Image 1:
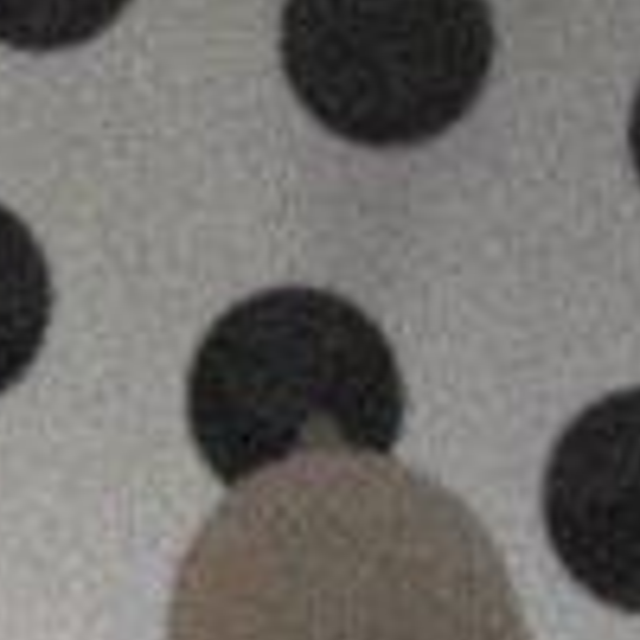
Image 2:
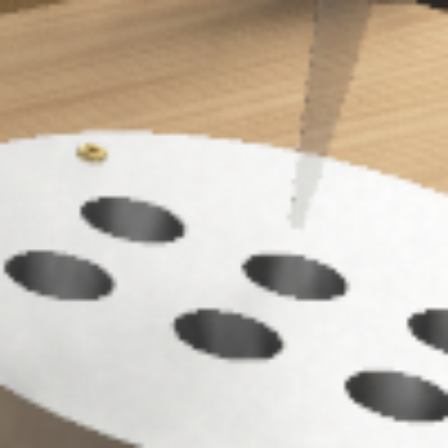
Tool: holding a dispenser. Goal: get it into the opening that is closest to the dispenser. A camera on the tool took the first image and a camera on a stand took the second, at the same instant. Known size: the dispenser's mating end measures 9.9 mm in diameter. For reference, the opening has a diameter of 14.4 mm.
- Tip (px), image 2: [295, 226]
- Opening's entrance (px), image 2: [295, 276]
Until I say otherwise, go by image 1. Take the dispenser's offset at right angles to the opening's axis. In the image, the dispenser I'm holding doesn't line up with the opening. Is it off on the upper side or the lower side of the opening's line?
lower
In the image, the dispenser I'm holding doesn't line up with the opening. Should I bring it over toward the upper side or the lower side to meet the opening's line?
upper
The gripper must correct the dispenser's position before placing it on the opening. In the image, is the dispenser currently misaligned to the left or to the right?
To the right
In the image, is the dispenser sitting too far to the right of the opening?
Yes
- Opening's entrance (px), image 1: [294, 399]
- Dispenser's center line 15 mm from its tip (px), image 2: [319, 120]
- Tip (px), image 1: [318, 430]
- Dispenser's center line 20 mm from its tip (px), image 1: [327, 502]
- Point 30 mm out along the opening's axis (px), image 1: [303, 463]
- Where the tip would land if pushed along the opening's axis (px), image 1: [316, 417]
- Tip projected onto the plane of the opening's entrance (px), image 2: [286, 270]
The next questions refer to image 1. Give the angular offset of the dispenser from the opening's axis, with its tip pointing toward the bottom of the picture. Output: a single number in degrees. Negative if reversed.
-4
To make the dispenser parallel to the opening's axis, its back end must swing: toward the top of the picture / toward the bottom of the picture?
Up
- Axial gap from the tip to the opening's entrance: 6.5 mm
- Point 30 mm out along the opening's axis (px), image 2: [341, 69]
